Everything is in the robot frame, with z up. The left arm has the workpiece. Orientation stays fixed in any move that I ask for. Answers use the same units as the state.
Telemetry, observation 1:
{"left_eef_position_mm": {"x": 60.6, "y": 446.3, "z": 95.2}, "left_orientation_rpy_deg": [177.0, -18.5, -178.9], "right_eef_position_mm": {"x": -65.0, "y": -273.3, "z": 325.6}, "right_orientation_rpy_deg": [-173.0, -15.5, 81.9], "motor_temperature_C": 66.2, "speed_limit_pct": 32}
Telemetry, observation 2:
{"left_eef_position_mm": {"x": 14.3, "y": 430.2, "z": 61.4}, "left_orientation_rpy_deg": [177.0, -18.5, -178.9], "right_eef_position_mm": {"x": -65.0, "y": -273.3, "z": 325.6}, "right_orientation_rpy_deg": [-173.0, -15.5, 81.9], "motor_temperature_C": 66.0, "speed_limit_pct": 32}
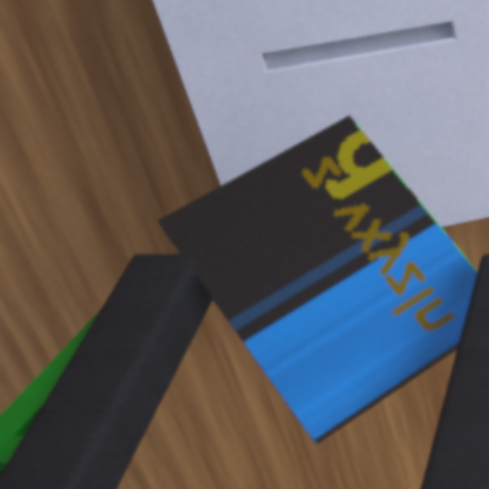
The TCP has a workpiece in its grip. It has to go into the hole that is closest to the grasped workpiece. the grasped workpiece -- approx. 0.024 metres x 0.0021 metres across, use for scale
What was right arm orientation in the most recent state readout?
[-173.0, -15.5, 81.9]
